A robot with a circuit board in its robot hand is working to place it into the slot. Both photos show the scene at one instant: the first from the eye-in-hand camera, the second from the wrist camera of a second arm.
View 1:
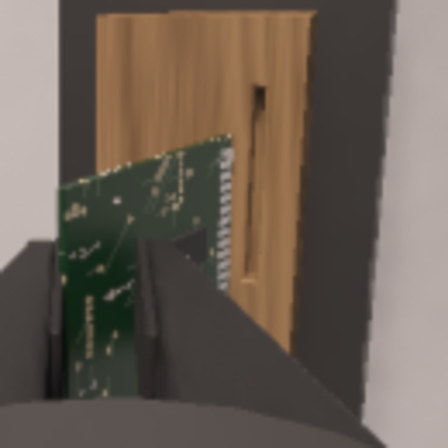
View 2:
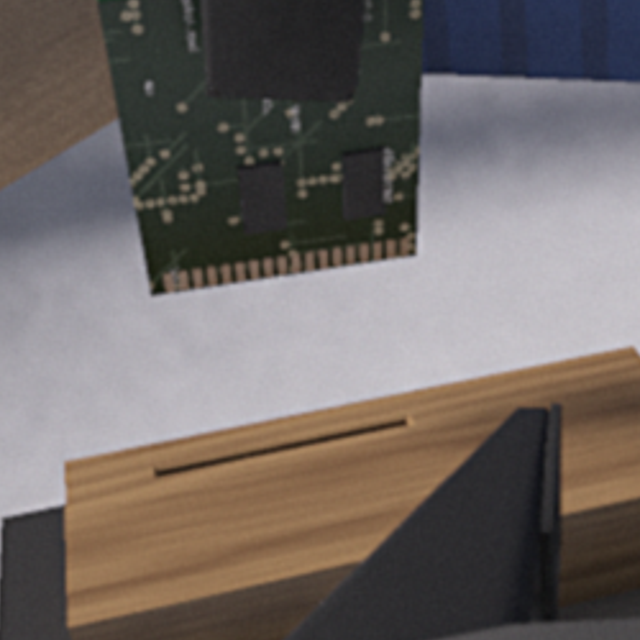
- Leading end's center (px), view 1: (226, 242)
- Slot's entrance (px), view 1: (254, 186)
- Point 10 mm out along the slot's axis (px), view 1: (246, 196)
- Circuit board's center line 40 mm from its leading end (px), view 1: (92, 306)
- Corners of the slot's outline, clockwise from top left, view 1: (253, 87), (265, 88), (255, 281), (243, 279)
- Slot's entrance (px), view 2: (285, 445)
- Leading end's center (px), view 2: (286, 273)
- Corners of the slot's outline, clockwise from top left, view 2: (156, 467), (406, 416), (409, 423), (157, 475)
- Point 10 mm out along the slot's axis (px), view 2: (275, 389)
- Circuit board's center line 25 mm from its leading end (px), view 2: (275, 132)
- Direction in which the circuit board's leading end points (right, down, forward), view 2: [-0.06, 0.66, 0.75]
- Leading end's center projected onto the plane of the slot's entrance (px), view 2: (313, 440)
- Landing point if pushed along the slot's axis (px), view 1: (251, 207)
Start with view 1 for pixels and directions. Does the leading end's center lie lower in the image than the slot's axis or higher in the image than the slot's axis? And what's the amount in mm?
Lower, 4.4 mm
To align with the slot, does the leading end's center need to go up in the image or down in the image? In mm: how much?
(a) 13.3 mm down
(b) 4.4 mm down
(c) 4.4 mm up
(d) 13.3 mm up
c
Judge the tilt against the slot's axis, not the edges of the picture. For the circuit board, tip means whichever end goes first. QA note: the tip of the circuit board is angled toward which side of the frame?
Right
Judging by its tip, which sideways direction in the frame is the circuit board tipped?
Right
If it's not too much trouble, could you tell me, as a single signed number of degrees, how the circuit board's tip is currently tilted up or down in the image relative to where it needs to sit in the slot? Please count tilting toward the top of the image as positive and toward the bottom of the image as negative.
+2°
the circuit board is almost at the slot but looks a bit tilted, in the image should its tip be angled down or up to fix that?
its tip should be angled down.
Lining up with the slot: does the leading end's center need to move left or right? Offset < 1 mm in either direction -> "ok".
ok
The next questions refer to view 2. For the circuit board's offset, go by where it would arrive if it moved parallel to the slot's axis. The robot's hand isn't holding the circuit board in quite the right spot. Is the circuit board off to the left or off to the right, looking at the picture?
It's off to the right.
